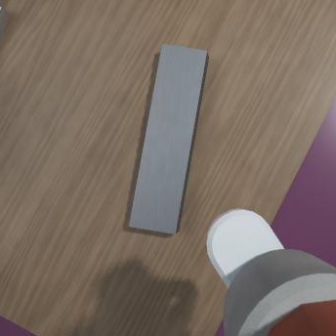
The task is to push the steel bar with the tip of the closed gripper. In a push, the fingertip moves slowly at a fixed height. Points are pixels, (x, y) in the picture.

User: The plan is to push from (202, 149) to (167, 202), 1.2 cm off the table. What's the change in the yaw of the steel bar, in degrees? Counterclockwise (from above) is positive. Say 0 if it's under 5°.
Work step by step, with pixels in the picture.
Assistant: In the picture, it goes mostly down.
The center of mass is at (170, 138).
The push's line passes right of the center of mass.
Pushing down, right of the center of mass, turns it clockwise.
Answer: -11
